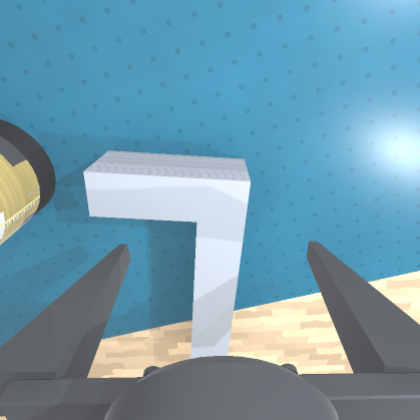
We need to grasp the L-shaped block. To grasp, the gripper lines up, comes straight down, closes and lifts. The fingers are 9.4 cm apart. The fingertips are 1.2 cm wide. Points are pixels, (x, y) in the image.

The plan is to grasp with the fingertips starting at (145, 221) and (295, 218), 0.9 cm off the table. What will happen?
It's held firmly, and lifts cleanly.
